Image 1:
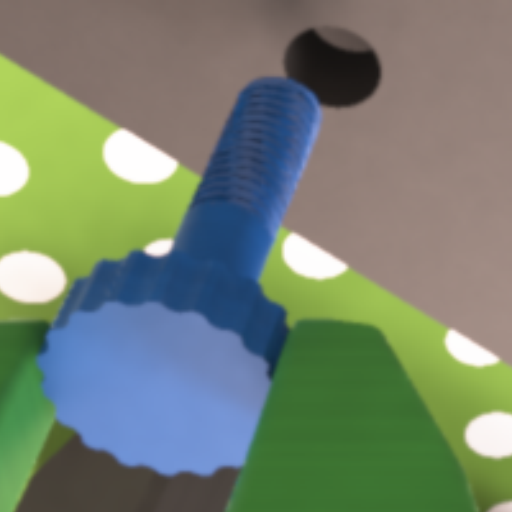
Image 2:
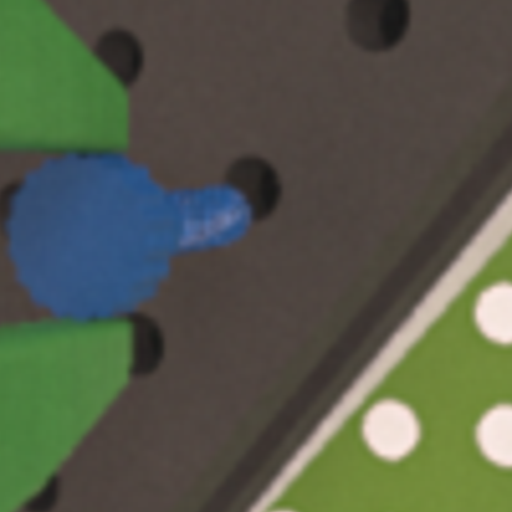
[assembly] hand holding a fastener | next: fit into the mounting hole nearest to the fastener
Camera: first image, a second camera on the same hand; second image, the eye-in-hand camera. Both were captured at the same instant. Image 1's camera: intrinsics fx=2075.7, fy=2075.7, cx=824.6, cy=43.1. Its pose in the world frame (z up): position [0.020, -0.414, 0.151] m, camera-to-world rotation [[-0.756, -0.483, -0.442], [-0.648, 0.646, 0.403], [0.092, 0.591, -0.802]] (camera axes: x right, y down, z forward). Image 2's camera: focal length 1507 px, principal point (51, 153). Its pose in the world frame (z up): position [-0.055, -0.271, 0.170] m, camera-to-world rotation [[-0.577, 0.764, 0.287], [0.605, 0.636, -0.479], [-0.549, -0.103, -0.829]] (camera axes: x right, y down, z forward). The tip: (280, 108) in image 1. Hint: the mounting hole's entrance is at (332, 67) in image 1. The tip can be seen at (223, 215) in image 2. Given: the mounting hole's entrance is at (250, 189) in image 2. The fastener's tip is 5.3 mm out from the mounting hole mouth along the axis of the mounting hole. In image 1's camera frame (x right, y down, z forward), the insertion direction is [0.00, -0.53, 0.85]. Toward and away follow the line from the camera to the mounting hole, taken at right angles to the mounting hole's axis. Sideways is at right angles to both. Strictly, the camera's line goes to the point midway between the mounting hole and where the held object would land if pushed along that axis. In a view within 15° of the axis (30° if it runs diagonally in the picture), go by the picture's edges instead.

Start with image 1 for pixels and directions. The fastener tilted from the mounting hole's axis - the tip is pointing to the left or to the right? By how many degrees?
1° right
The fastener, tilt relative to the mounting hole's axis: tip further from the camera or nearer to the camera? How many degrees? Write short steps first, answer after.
Tip at (280, 108)
20 mm back along its center line: (196, 307)
If it were straight, that would be at (207, 290)
The difference has a component of 20.8 px further from the camera
At about 12.47 px/mm, that's 20.8 / 12.47 = 1.7 mm
Its tail end leans asin(1.7 / 20) = 5° that way, so its tip points nearer to the camera
Final answer: 5° nearer
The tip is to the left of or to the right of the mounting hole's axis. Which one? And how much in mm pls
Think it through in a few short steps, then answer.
Tip at (280, 108), mounting hole at (332, 67)
Gap along the axis ≈ 5.3 mm
Pushed straight in, it lands at (297, 67)
Its miss has a component of 33.2 px to the left
Scale that way ≈ 14.37 px/mm
Offset = 33.2 / 14.37 = 2.3 mm
Final answer: 2.3 mm left
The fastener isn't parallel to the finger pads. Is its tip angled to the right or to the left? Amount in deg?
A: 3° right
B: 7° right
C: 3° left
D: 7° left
A
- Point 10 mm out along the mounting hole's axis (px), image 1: (302, 147)
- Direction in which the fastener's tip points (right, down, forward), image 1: [0.05, -0.59, 0.81]
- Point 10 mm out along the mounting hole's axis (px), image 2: (198, 190)
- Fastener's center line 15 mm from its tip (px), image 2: (147, 226)
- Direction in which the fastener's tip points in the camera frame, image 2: [0.56, -0.04, 0.83]
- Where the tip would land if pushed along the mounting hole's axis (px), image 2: (250, 214)
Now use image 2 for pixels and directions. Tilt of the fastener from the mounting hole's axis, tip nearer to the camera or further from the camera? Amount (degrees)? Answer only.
4° further
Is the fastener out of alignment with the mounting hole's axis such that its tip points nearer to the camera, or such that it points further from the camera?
Further
